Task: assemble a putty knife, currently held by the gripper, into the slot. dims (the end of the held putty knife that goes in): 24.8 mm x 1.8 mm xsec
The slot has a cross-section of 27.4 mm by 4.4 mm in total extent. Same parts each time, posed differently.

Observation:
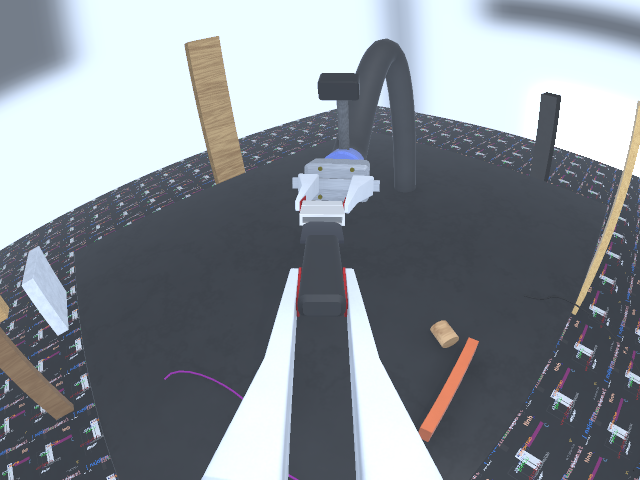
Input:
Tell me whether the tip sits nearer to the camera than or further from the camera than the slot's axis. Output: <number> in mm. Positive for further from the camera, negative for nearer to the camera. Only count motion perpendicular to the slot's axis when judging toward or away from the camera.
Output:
0

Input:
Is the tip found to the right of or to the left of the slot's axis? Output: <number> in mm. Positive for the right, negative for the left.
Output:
0
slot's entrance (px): (322, 220)

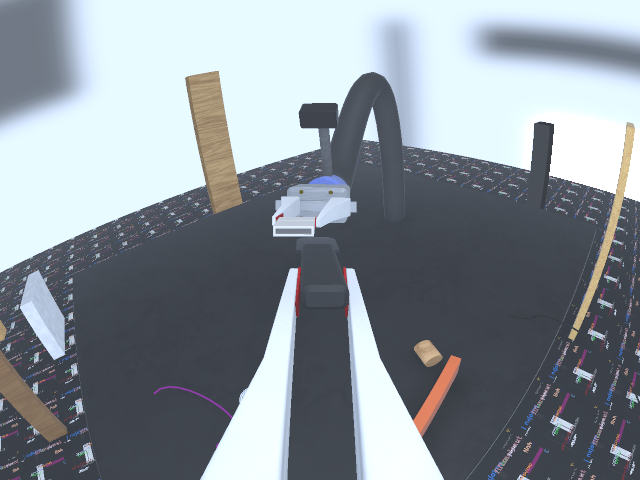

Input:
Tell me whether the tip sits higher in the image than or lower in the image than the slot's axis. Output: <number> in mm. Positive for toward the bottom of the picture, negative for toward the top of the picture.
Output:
-1

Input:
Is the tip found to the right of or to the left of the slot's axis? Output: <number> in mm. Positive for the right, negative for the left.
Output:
17
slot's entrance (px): (293, 231)
